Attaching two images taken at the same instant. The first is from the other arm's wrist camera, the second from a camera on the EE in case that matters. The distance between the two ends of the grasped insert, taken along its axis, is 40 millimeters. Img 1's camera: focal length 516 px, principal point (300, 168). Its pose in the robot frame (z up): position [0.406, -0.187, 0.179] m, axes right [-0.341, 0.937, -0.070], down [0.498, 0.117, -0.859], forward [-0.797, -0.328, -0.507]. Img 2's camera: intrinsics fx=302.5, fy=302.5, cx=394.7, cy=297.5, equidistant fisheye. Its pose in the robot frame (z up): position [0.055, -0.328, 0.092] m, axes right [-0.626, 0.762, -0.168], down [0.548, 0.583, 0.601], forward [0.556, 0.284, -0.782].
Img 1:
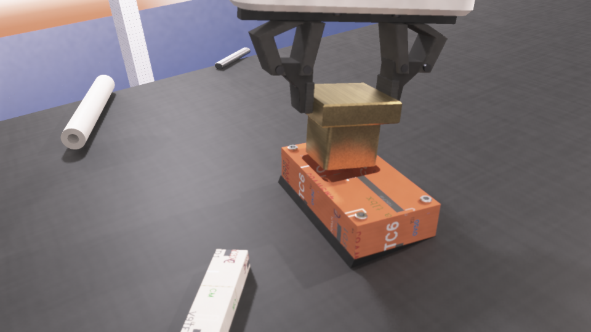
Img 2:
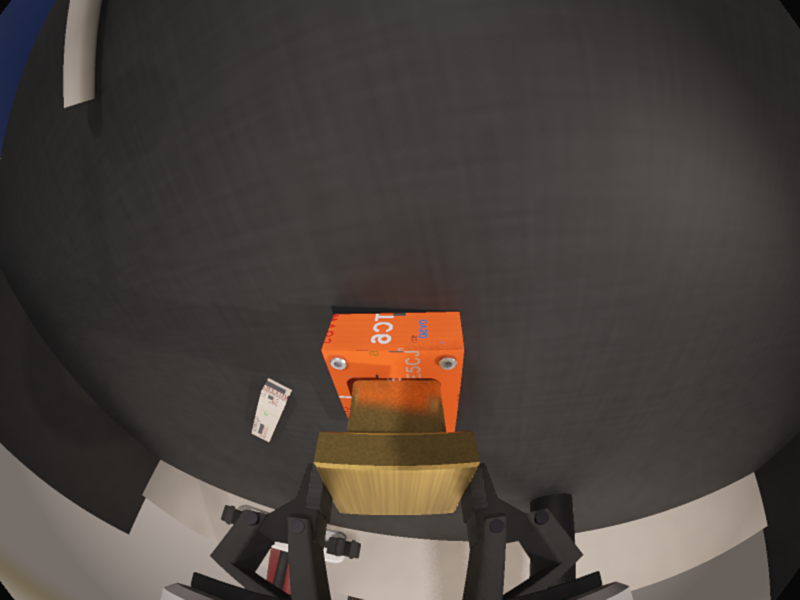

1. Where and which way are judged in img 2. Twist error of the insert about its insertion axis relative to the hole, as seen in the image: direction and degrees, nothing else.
clockwise 5°
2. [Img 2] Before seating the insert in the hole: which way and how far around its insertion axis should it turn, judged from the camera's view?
counterclockwise 5°
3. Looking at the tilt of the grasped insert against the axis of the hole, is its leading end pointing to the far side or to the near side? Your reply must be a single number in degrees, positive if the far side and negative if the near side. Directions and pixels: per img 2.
5
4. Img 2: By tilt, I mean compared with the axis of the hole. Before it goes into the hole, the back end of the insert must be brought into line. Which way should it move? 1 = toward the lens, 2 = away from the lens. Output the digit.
2
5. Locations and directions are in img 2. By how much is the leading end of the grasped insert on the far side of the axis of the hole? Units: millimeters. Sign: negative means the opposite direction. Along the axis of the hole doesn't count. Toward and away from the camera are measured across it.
-2.1
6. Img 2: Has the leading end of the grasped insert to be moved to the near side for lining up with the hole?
No
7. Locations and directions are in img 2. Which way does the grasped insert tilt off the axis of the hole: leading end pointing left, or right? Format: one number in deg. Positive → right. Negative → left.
-4
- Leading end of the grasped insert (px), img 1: (339, 157)
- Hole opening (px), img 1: (340, 163)
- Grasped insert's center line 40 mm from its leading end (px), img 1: (345, 92)
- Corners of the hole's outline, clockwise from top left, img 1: (299, 155), (351, 145), (383, 171), (326, 183)
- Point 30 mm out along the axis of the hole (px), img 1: (342, 117)
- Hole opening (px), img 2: (396, 404)
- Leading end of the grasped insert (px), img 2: (396, 407)
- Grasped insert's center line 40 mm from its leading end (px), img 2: (396, 497)
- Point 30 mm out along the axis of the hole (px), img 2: (389, 469)
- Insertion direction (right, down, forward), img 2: [0.08, -0.60, 0.80]
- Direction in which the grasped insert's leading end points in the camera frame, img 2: [0.00, -0.53, 0.85]
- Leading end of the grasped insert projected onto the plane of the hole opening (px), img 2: (396, 401)
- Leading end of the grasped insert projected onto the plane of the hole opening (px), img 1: (339, 161)
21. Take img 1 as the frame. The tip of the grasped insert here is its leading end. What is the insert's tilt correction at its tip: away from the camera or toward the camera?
The tip needs 6° away from the camera.
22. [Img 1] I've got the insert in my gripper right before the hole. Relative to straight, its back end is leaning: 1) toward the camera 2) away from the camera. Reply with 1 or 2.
2
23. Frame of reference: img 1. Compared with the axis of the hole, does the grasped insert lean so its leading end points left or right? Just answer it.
Left
